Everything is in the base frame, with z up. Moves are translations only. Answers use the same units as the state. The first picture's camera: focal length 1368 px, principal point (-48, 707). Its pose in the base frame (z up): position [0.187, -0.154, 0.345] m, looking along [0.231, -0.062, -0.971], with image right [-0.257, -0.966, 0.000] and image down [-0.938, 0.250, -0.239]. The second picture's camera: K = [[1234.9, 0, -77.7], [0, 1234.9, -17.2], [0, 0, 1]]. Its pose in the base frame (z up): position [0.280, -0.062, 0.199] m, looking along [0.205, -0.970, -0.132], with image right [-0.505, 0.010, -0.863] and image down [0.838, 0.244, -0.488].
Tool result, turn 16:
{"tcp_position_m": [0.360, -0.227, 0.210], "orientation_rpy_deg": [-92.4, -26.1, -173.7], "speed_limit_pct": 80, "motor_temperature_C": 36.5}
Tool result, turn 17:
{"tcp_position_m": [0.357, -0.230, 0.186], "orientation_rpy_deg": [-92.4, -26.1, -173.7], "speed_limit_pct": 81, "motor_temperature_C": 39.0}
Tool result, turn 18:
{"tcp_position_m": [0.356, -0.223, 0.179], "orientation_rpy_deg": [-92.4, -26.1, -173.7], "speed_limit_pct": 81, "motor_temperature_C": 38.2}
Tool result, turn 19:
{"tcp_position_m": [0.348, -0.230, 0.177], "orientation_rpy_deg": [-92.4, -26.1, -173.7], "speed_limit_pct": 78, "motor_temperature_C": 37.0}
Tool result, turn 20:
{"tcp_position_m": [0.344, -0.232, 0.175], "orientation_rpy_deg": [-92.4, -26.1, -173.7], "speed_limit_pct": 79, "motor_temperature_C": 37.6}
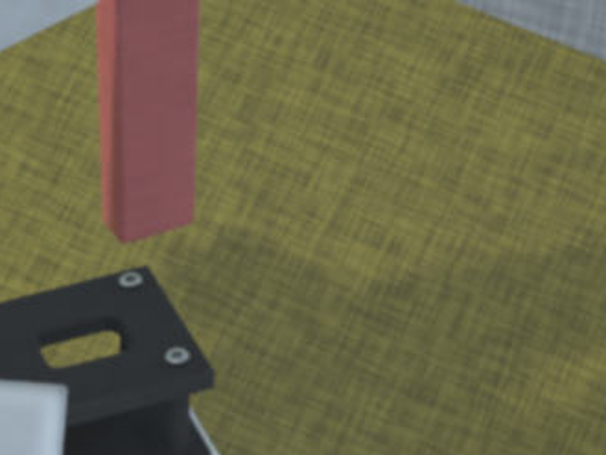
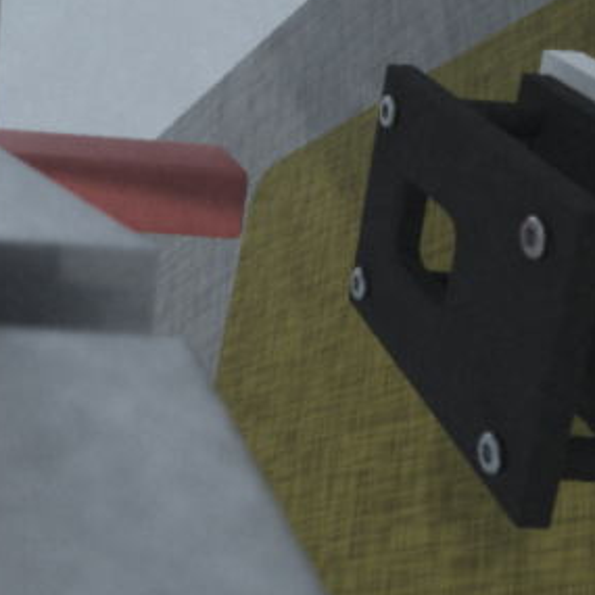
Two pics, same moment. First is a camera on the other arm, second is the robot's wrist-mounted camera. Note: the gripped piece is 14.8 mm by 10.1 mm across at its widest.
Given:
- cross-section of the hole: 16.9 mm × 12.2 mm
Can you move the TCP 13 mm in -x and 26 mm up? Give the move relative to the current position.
[-0.013, 0.000, 0.026]
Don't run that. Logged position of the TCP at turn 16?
[0.360, -0.227, 0.210]
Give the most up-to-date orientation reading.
[-92.4, -26.1, -173.7]
